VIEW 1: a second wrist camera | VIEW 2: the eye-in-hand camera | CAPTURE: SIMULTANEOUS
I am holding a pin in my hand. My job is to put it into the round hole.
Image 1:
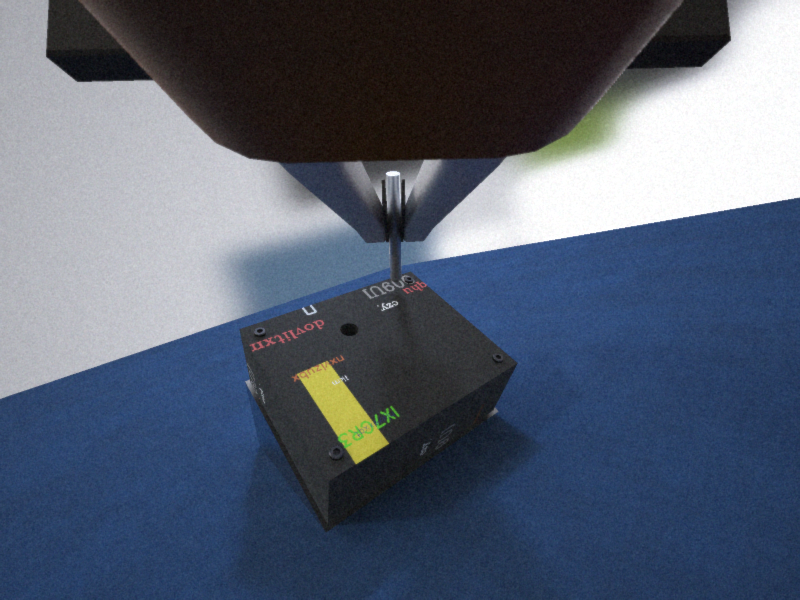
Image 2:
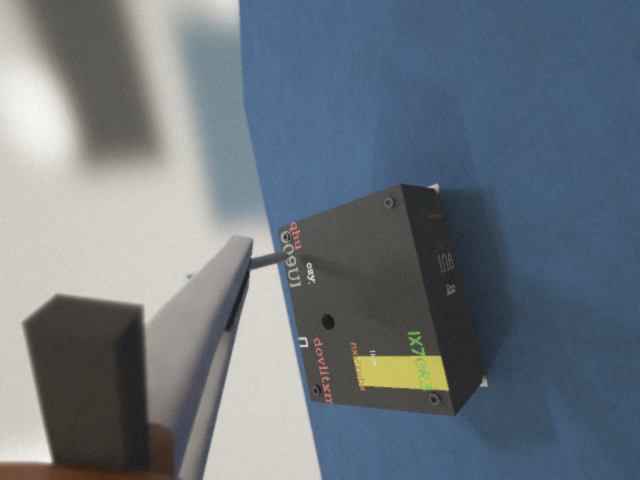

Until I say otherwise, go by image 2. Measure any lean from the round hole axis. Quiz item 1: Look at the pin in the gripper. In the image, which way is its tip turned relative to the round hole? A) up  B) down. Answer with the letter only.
A

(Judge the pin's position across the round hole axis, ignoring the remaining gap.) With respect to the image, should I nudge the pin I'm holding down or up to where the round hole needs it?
down

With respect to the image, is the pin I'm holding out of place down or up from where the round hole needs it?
up

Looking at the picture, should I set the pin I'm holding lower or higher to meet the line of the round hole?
lower

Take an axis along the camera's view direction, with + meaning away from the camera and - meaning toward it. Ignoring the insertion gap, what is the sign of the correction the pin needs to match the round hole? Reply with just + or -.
-

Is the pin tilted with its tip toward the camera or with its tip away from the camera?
It's tilted 8° with its tip toward the camera.

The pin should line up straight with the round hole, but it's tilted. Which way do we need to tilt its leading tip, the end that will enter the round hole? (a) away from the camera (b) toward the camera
a

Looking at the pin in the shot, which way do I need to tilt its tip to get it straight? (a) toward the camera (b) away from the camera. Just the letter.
b
